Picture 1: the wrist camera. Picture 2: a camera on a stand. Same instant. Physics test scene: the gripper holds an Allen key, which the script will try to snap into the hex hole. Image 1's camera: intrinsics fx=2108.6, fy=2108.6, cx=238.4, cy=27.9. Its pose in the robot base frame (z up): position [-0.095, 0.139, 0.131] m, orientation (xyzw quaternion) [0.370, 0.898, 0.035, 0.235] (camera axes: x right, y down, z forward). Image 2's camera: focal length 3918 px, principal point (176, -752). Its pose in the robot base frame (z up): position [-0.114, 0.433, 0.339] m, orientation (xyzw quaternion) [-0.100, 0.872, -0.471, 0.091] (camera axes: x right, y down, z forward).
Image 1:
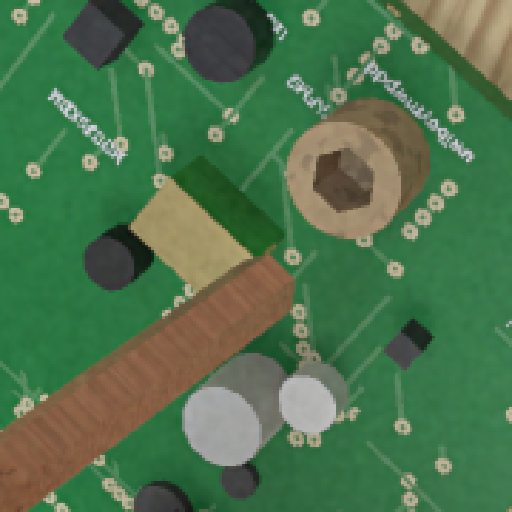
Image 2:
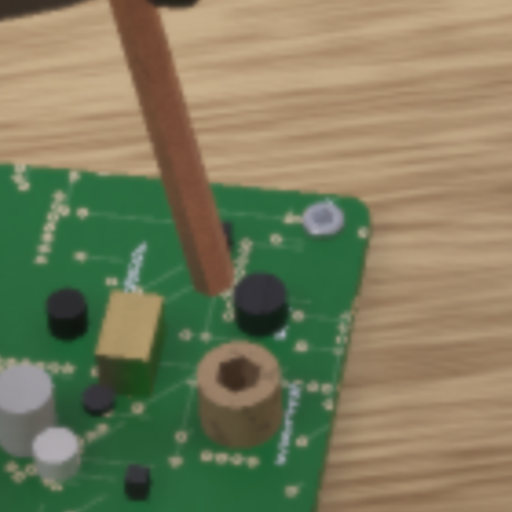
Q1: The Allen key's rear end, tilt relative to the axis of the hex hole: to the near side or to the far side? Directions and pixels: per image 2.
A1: Far side
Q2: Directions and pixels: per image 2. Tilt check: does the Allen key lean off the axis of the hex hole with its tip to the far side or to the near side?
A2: Near side
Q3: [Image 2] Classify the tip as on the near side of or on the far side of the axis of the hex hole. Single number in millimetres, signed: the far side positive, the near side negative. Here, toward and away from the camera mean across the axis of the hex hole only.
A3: -1.7
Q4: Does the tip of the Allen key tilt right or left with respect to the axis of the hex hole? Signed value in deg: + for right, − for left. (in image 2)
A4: 9.2
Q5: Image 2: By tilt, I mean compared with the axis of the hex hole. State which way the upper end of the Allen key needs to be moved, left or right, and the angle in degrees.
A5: Right, 9.2 degrees
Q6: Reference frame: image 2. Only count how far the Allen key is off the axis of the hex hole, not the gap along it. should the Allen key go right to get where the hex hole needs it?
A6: yes
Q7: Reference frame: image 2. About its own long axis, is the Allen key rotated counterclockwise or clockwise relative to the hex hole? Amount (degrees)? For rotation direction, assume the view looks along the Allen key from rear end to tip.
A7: Counterclockwise, 2.2 degrees
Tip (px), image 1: (270, 283)
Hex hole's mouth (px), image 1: (343, 180)
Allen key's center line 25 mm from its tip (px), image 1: (54, 440)
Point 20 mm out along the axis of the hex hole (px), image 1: (243, 265)
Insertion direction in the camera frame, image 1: [0.40, -0.24, 0.89]
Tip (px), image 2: (215, 283)
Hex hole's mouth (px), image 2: (238, 374)
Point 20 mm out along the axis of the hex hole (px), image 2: (228, 253)
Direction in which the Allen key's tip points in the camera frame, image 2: [0.23, 0.88, 0.42]
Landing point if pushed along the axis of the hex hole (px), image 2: (224, 387)
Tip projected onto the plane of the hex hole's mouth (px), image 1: (353, 208)
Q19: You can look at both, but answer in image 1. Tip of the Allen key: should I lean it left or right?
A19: Left.
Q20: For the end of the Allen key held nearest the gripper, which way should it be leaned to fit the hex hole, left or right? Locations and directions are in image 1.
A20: right
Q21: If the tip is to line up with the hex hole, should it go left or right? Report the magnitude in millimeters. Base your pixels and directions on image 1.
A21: Left, 0.9 mm
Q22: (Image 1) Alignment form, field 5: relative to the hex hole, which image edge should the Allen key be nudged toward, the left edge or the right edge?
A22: Left edge
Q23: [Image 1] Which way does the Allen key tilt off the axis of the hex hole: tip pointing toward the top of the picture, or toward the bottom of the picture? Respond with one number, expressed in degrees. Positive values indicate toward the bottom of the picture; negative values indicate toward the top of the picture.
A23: -5.4
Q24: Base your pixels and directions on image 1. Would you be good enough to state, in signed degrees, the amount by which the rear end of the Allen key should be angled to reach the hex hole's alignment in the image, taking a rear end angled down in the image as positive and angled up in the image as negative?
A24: -5.4°
